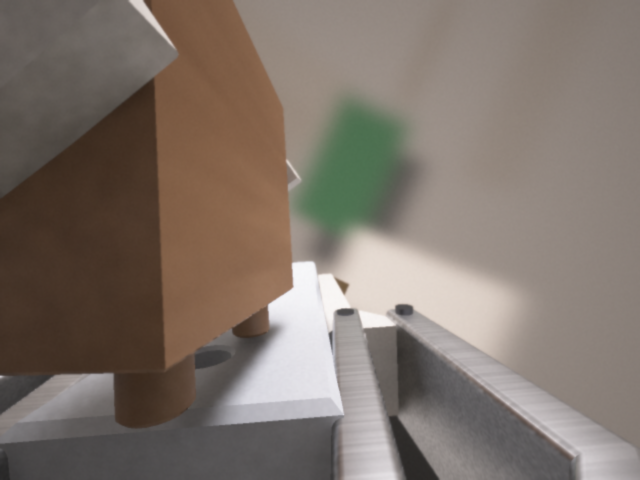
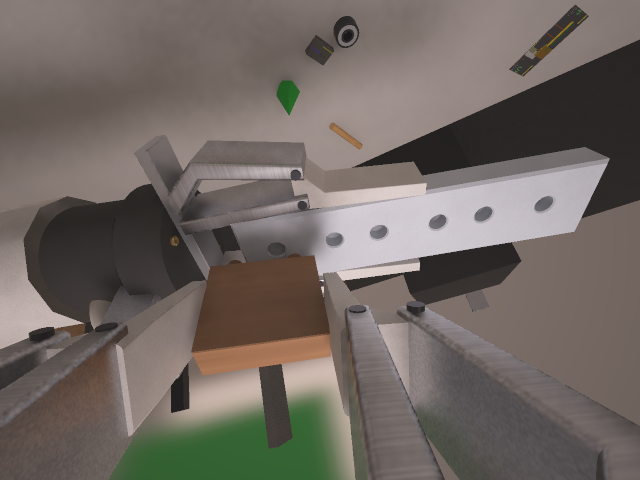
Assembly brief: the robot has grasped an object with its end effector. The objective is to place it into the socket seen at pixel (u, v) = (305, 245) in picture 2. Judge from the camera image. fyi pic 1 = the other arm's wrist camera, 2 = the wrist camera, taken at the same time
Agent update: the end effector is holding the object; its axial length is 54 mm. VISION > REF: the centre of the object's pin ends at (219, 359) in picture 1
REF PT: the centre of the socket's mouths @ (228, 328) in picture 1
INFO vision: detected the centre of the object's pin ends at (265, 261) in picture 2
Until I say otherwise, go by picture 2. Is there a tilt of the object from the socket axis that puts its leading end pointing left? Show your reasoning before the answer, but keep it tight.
Leading end at (265, 261)
50 mm back along its center line: (265, 346)
If it were straight, that would be at (256, 348)
The difference has a component of 9.4 px right
At about 2.63 px/mm, that's 9.4 / 2.63 = 3.6 mm
Its tail end leans asin(3.6 / 50) = 4° that way, so its leading end points left
So: yes

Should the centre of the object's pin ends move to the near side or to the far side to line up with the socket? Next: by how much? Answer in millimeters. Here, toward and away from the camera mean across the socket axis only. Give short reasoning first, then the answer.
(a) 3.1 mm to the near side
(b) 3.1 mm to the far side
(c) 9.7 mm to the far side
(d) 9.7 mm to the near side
Picture 2: leading end at (265, 261), socket at (305, 245)
Picture 1: leading end at (219, 359), socket at (228, 328)
Let g be the gap along the axis, d the offset away from picture 2's camera, and s the offset to the right in picture 2
s ≈ -20.4 mm
In picture 2 it looks 7.3 mm out along the axis: 0.62 g + 0.78 d + 0.08 s = 7.3
In picture 1 it looks -4.5 mm out along the axis: 0.96 g - 0.15 d + 0.25 s = -4.5
Solving: g = 2.1 mm, d = 9.7 mm
So: d

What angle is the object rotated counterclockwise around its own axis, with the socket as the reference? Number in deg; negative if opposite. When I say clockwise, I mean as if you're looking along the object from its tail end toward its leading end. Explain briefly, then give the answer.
Across its leading end, its midline runs from (228, 265) to (301, 257)
Matched to the socket, that would run from (229, 269) to (300, 254)
So it's rolled about 8° clockwise
So: -8

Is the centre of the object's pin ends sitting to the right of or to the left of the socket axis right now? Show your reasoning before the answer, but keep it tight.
Leading end at (265, 261), socket at (305, 245)
Gap along the axis ≈ 2.1 mm
Pushed straight in, it lands at (265, 259)
Its miss has a component of 39.3 px left
Scale that way ≈ 1.93 px/mm
Offset = 39.3 / 1.93 = 20.4 mm
So: left

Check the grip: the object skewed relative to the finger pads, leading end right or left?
left

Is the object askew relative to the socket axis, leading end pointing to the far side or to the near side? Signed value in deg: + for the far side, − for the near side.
1

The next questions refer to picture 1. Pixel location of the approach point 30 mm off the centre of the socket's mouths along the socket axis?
(219, 202)

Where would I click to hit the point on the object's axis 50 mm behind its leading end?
(205, 60)

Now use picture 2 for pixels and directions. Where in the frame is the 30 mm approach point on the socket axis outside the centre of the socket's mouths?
(307, 288)

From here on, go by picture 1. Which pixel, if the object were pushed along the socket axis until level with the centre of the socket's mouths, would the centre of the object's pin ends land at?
(220, 372)
